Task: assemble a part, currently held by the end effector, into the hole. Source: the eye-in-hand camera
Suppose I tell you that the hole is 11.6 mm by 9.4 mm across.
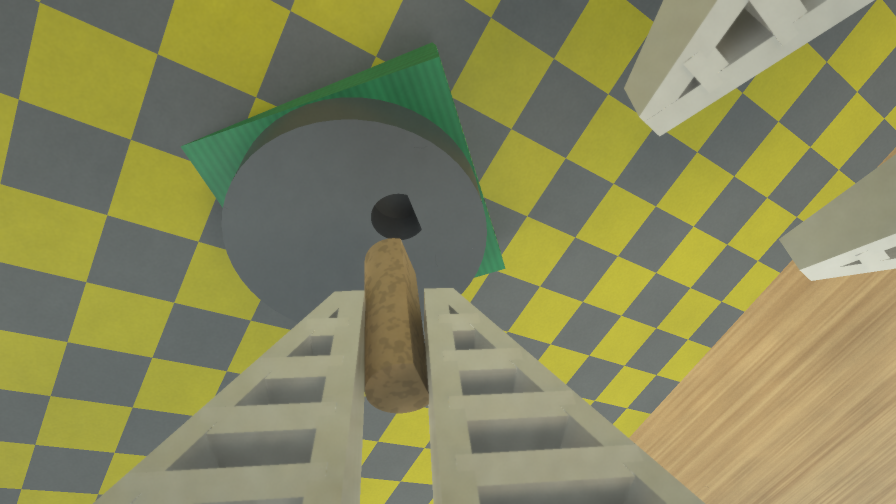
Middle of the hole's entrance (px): (398, 217)
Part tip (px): (393, 261)
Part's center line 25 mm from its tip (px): (401, 367)
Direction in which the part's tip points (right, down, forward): [-0.13, -0.58, 0.80]
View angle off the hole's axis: 33 deg
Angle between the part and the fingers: 3 deg
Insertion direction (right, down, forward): [-0.09, -0.59, 0.80]
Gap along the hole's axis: 17.5 mm
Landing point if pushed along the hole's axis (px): (393, 209)
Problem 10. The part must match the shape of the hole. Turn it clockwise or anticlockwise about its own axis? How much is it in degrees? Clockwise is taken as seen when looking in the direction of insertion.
Anticlockwise, 1 deg
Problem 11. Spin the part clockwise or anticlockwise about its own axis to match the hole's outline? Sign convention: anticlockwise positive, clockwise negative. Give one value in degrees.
1
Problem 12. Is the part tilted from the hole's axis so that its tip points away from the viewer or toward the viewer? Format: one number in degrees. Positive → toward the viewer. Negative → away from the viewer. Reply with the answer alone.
-1
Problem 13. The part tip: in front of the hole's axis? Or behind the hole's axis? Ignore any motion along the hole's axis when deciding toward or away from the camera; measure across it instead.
In front
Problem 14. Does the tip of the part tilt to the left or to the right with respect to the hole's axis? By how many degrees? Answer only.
Left, 3 deg
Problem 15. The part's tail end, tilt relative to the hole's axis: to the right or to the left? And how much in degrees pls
Right, 3 deg
